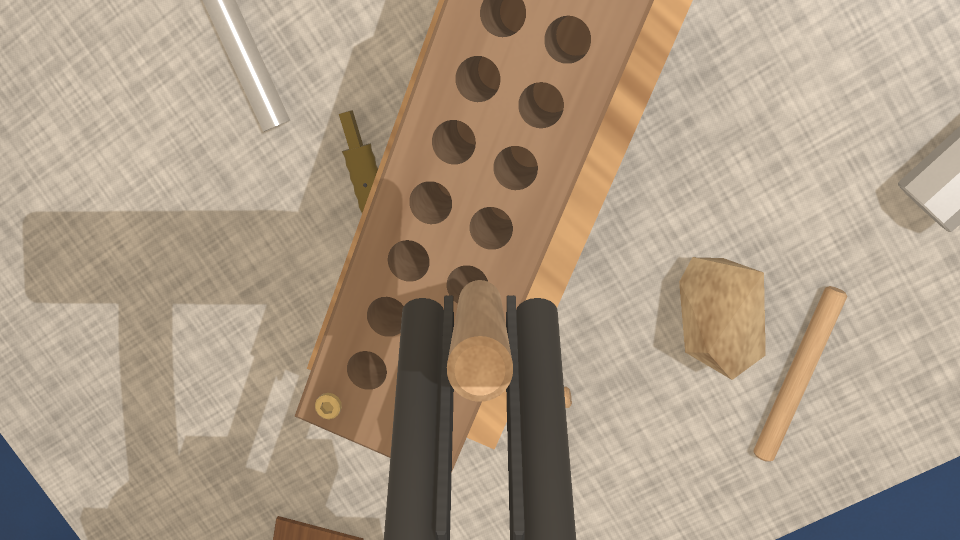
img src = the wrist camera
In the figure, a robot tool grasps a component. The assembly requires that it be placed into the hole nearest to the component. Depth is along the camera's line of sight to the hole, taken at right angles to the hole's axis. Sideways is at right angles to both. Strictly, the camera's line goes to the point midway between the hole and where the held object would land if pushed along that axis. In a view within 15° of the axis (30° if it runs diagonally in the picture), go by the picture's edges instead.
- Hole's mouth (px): [467, 286]
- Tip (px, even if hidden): [479, 300]
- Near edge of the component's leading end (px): [487, 286]
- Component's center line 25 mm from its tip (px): [479, 322]
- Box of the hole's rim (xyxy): [446, 265, 488, 306]
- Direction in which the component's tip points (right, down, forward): [0.00, -0.09, 1.00]
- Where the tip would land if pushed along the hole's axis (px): [489, 282]

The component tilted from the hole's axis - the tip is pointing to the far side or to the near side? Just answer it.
Far side

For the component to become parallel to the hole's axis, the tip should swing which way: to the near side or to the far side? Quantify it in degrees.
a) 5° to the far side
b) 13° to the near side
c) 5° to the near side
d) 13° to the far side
b

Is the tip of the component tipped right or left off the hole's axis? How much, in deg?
3° left

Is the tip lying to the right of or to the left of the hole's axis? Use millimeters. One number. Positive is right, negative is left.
3.0

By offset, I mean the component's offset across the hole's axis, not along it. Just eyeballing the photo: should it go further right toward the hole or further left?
It should go further left.

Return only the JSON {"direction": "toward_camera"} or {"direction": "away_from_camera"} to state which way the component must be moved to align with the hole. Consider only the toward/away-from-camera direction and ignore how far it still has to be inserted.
{"direction": "away_from_camera"}
